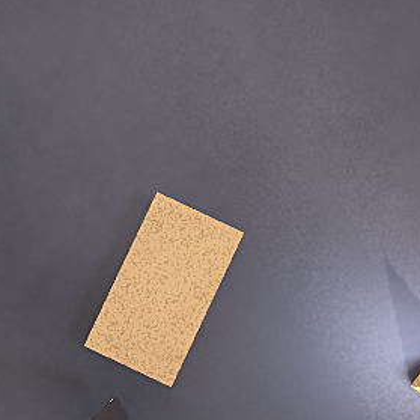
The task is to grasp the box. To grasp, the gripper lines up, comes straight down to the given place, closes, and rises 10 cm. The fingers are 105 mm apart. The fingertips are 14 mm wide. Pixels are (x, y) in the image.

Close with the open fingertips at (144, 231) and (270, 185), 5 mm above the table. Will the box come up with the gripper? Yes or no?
No
